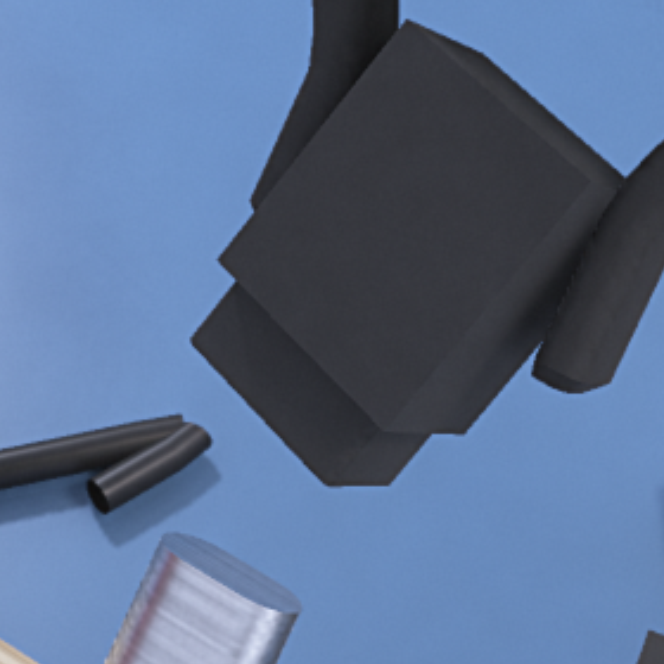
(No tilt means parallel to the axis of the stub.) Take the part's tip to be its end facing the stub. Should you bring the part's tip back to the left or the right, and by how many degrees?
The right, 14°
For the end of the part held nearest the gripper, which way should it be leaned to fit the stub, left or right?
left
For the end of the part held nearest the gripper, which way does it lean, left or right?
right
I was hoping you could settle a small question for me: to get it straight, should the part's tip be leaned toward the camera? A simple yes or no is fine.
Yes
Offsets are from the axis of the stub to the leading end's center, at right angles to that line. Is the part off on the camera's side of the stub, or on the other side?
the camera's side
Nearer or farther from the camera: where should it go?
farther
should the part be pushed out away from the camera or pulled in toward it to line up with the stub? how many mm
pushed out away from the camera, 4.8 mm
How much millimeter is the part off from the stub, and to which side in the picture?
1.5 mm to the left
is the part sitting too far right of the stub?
no
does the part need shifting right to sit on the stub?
yes
